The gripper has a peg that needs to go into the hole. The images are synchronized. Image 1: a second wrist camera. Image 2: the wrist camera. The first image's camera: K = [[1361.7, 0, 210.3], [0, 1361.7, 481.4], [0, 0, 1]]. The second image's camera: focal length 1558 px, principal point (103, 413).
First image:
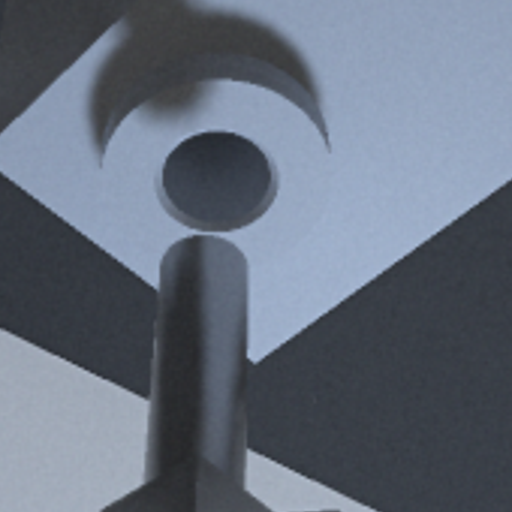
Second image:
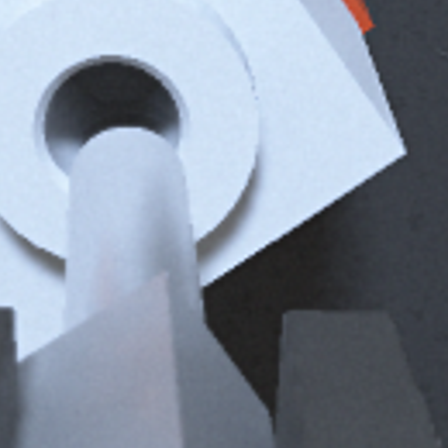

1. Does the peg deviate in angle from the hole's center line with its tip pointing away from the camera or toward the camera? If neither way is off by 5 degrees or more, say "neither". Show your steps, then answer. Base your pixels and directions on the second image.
If it were straight, the peg would be seen about 22° from end-on
It's seen about 22° from end-on
Its tail end leans 22 - 22 = 0°
Final answer: neither
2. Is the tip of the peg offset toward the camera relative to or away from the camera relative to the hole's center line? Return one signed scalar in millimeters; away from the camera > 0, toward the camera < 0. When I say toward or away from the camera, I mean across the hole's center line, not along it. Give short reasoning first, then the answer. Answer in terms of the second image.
The second image: tip at (127, 179), hole at (112, 132)
The first image: tip at (204, 265), hole at (216, 182)
Let g be the gap along the axis, d the offset away from the second image's camera, and s the offset to the right in the second image
s ≈ 1.8 mm
In the second image it looks 4.2 mm out along the axis: 0.34 g + 0.94 d - 0.02 s = 4.2
In the first image it looks 10.0 mm out along the axis: 0.58 g - 0.81 d + 0.04 s = 10.0
Solving: g = 15.6 mm, d = -1.1 mm
Final answer: -1.1
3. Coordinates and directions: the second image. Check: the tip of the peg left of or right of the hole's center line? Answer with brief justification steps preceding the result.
Tip at (127, 179), hole at (112, 132)
Gap along the axis ≈ 15.5 mm
Pushed straight in, it lands at (130, 122)
Its miss has a component of 17.5 px right
Scale that way ≈ 9.69 px/mm
Offset = 17.5 / 9.69 = 1.8 mm
Final answer: Right
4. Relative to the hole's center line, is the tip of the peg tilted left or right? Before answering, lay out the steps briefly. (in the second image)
Tip at (127, 179)
30 mm back along its center line: (134, 323)
If it were straight, that would be at (119, 323)
The difference has a component of 15.1 px right
At about 12.86 px/mm, that's 15.1 / 12.86 = 1.2 mm
Its tail end leans asin(1.2 / 30) = 2° that way, so its tip points left
Final answer: Left
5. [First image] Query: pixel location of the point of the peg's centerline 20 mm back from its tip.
(199, 377)
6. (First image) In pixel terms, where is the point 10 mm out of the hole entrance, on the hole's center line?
(217, 229)
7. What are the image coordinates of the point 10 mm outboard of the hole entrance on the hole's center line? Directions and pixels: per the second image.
(109, 168)
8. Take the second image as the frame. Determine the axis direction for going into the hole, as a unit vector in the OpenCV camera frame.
[0.03, -0.50, 0.86]
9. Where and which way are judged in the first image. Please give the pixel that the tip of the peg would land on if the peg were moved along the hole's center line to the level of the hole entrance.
(203, 190)
